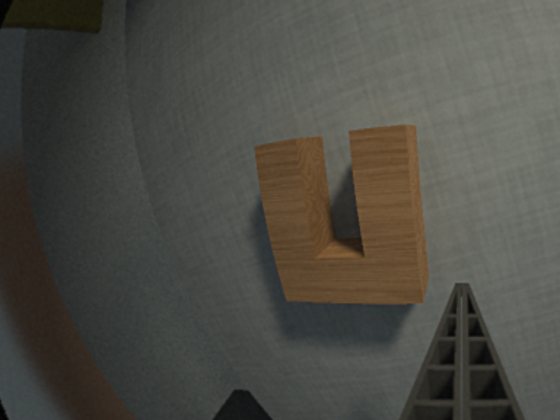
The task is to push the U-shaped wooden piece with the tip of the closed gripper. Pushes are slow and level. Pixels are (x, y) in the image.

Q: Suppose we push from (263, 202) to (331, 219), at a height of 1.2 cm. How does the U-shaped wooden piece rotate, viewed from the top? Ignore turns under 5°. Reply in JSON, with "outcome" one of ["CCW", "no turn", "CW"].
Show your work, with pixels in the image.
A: In the image, it goes mostly right.
The center of mass is at (345, 224). Projected to the push's height, it's at (348, 221).
The push's line passes through the center of mass.
Pushing right, through the center of mass, slides it with almost no turn.
Answer: {"outcome": "no turn"}
